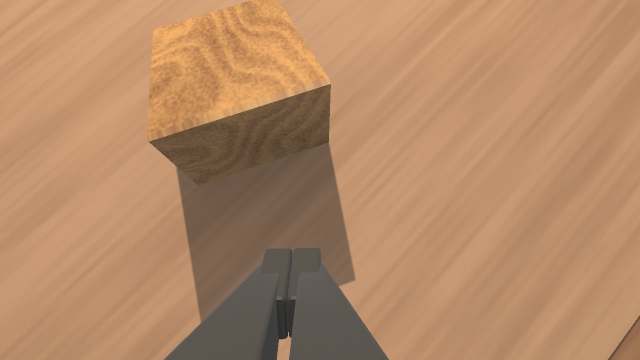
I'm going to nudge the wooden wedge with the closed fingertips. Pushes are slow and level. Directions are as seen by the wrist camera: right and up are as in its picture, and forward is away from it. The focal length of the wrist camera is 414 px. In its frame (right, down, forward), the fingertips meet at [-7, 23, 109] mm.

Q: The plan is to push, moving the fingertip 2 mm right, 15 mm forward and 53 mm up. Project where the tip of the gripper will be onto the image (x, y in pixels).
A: [302, 78]

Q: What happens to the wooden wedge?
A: It slides, and turns counterclockwise by about 20° (seen from above).

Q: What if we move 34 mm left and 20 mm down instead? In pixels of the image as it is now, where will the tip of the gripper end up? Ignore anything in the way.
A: [163, 340]
